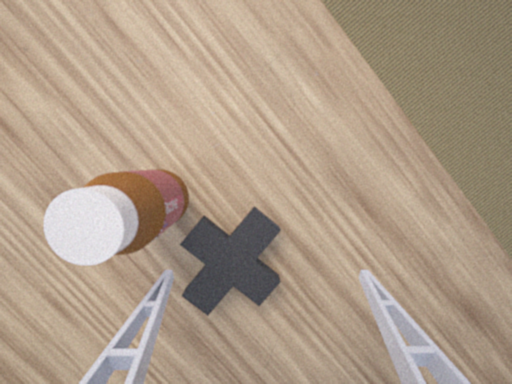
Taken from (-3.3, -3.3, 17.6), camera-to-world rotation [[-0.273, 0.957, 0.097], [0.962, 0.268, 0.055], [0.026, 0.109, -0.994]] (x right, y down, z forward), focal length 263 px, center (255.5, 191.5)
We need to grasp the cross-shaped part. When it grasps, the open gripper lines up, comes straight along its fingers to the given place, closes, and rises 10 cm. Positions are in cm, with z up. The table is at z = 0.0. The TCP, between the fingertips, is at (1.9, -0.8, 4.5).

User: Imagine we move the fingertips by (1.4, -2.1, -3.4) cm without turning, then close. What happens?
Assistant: It slips out of the fingers as they lift.
